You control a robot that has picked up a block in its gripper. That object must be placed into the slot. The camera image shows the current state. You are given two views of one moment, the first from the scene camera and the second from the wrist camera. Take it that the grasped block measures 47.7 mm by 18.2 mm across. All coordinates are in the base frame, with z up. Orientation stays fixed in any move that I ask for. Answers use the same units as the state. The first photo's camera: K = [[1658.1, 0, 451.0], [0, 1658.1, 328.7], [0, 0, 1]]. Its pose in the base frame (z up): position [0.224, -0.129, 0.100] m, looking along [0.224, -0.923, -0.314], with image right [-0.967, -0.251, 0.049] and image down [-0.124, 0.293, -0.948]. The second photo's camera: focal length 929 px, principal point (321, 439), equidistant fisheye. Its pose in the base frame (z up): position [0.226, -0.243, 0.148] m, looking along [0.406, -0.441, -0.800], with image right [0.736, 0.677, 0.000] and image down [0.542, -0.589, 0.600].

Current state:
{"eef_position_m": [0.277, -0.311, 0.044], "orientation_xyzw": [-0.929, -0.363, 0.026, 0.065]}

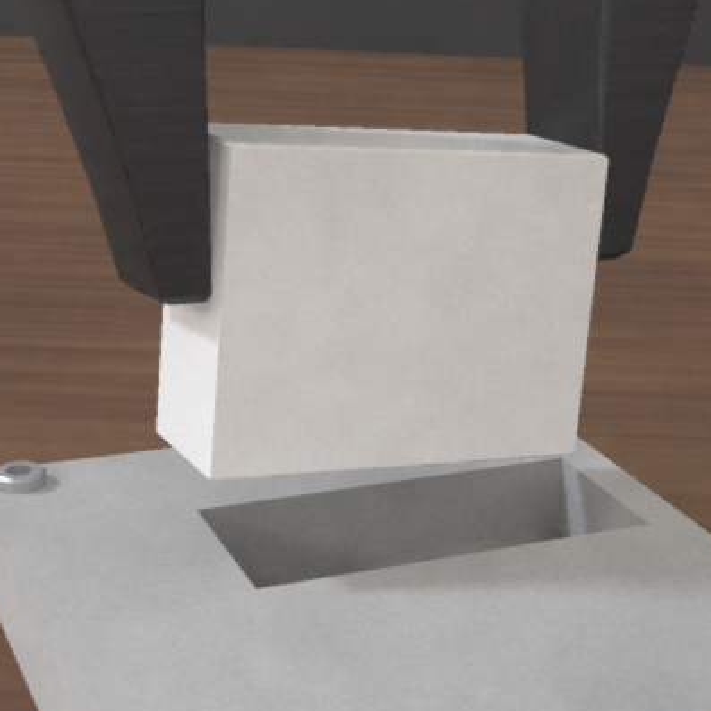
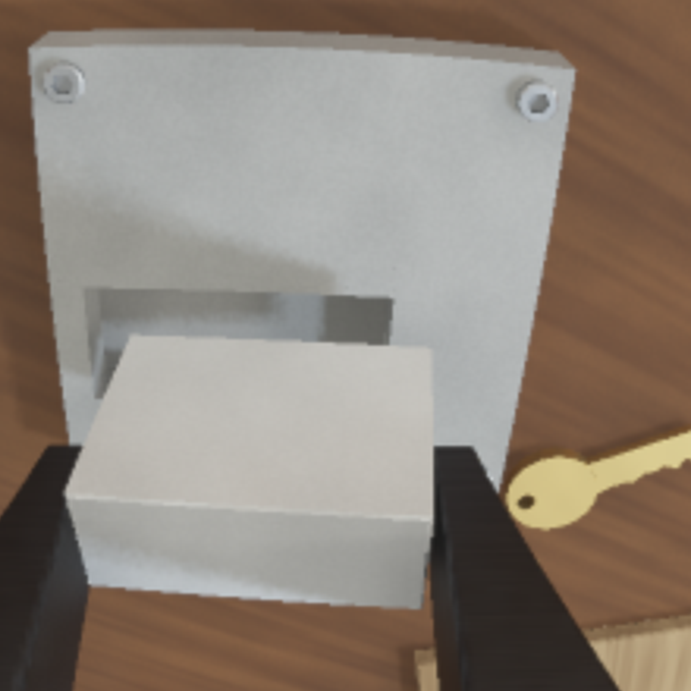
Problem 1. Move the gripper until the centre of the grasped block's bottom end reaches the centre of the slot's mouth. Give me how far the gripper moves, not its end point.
[-0.006, -0.005, -0.011]
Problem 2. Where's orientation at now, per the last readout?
[-0.929, -0.363, 0.026, 0.065]
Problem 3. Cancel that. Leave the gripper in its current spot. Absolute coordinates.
[0.277, -0.311, 0.044]
